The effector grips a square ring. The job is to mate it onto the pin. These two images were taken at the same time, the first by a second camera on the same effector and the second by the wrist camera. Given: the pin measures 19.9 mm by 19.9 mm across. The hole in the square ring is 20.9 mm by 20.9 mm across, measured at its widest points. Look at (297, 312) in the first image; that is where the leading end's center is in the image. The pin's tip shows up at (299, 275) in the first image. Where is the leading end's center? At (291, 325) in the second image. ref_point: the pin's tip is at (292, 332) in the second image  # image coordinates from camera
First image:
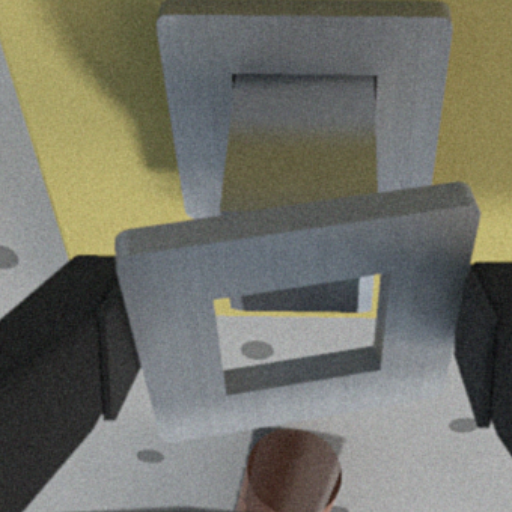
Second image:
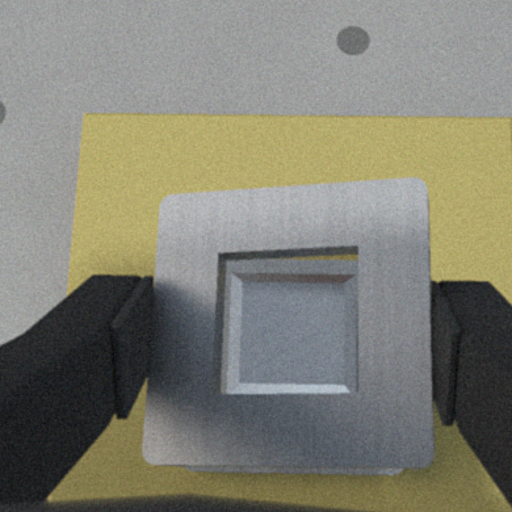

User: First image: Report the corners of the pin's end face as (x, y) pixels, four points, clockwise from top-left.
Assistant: (235, 234), (362, 235), (357, 313), (242, 311)

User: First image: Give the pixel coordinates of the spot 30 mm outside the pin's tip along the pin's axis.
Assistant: (291, 483)

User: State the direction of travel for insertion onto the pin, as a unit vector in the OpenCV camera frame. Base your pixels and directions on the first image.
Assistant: [0.02, -0.77, 0.64]

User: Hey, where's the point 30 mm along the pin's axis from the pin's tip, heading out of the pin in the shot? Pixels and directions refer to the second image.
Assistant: (288, 281)

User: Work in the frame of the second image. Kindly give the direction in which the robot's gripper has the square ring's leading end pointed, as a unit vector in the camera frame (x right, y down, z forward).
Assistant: [0.23, 0.26, 0.94]

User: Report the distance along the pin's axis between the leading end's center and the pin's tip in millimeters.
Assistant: 6.3 mm

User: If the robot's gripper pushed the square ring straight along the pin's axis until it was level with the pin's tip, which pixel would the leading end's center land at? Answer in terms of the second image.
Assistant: (292, 334)

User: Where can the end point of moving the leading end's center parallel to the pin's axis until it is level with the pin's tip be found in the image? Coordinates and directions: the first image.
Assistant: (299, 274)

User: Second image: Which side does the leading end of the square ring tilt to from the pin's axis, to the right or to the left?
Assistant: Right

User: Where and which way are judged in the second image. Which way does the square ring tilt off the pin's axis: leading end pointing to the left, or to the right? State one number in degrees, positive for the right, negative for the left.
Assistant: 12

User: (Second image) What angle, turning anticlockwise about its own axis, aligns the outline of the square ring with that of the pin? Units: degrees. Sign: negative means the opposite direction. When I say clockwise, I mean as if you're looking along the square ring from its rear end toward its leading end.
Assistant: 0

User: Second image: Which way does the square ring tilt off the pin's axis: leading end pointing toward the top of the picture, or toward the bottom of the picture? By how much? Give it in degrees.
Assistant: Down, 1°

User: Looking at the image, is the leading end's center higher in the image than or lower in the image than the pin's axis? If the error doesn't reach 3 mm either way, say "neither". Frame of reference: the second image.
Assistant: neither

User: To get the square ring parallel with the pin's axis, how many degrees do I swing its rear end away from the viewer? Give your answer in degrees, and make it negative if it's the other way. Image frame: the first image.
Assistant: 0
